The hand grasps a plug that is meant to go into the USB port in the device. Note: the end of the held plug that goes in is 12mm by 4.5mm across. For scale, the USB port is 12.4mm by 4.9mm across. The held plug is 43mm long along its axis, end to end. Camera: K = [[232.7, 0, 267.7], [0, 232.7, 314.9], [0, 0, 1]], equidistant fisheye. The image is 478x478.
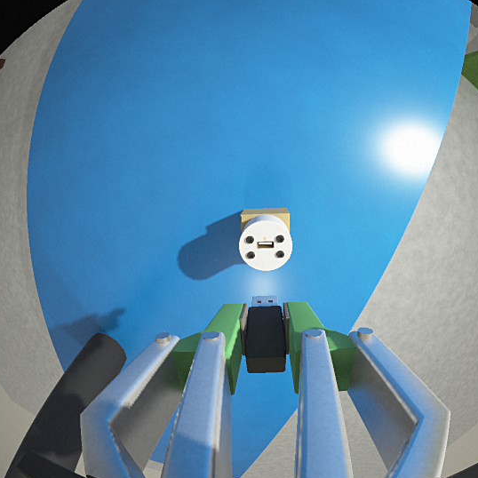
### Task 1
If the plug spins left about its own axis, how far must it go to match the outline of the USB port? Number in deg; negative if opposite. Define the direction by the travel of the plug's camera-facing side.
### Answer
0

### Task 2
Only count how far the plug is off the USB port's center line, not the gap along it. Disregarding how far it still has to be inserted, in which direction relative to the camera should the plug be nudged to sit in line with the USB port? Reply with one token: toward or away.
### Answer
toward

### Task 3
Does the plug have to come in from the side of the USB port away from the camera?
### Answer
Yes
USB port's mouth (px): [265, 244]
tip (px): [264, 299]
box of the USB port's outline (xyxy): [257, 241, 273, 248]
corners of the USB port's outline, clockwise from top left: [257, 242], [273, 241], [273, 247], [257, 248]
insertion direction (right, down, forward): [0.00, -0.56, 0.83]

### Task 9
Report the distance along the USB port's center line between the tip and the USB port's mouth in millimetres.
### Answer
Hard to tell at this size: roughly 64 to 83 mm. A closer look would help.
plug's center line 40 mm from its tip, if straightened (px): [263, 357]
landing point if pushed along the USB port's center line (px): [266, 251]
